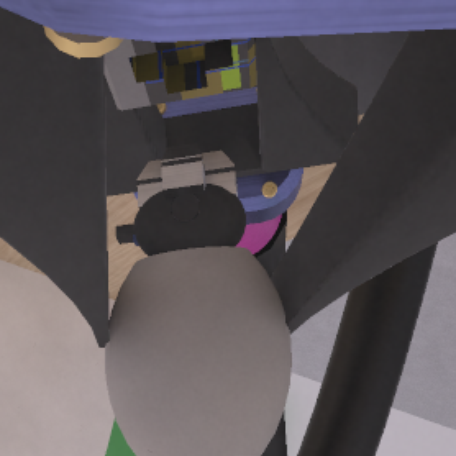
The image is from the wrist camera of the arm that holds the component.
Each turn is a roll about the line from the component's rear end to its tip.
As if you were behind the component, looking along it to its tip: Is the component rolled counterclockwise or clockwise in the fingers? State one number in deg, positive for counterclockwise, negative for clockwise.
12
